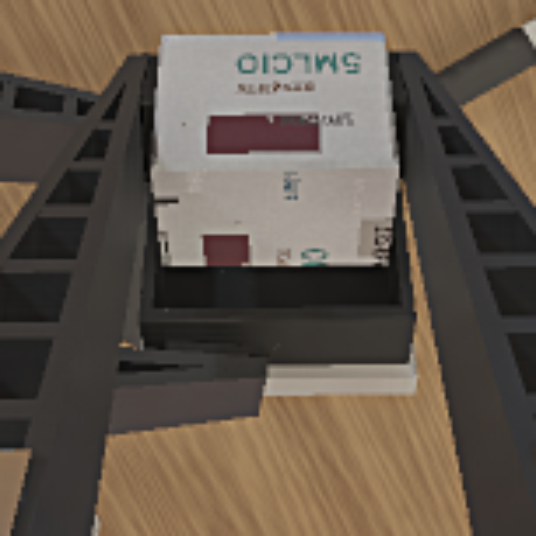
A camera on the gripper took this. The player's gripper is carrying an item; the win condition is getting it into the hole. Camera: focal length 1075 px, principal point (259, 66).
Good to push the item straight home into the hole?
Yes. It's lined up and straight, so push it straight in.
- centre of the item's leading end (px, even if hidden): (274, 199)
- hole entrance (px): (275, 225)
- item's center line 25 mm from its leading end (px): (273, 96)
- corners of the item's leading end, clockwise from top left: (177, 142), (368, 140), (380, 262), (170, 265)
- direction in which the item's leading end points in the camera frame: [0.01, 0.68, 0.73]
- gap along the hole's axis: 6.8 mm
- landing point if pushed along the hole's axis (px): (274, 224)
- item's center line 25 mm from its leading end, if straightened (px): (273, 96)
